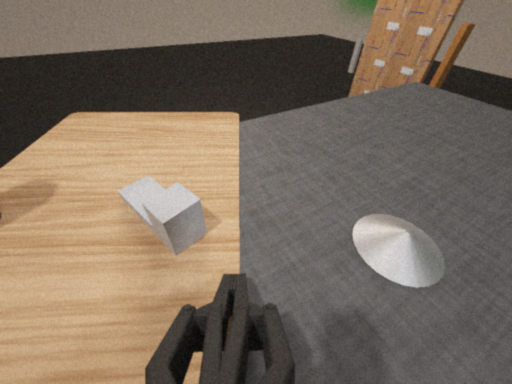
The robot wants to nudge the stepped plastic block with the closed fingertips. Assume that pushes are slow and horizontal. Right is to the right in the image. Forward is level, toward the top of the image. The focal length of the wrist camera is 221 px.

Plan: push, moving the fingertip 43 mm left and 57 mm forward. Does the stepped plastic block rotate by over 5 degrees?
Yes
